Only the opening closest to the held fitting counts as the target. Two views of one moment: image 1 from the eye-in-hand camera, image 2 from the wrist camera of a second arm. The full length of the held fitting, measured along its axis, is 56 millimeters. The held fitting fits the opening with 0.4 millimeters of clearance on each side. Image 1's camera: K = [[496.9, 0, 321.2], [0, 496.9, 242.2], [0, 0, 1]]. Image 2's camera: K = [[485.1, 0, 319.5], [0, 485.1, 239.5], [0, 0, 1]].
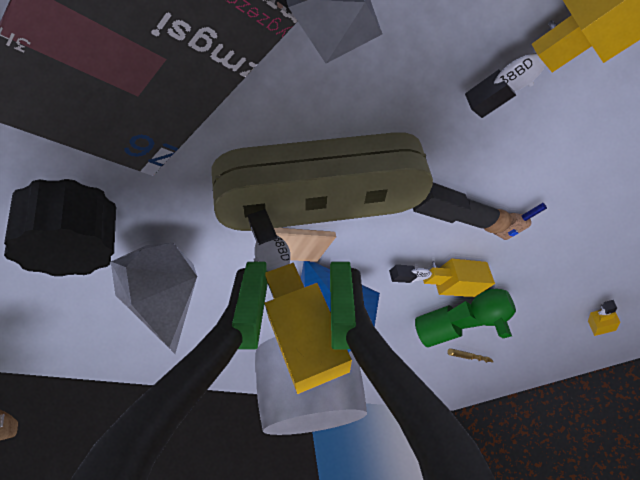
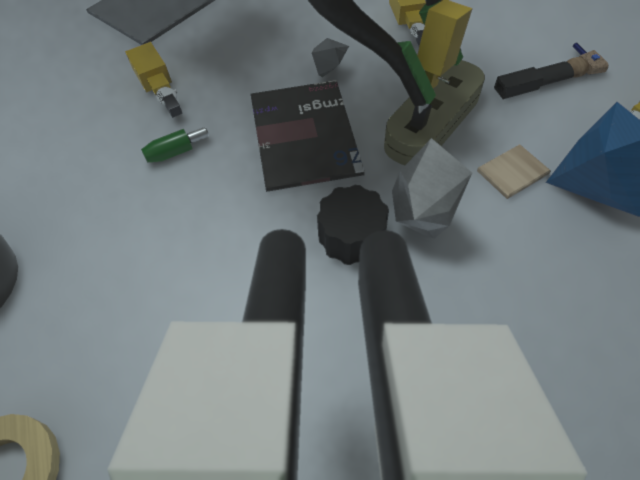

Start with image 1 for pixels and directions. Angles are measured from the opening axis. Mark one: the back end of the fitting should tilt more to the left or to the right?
left

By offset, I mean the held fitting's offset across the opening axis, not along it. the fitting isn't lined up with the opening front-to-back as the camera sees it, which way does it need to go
forward, toward the camera

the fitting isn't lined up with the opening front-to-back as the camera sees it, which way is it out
back, away from the camera

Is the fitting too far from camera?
Yes
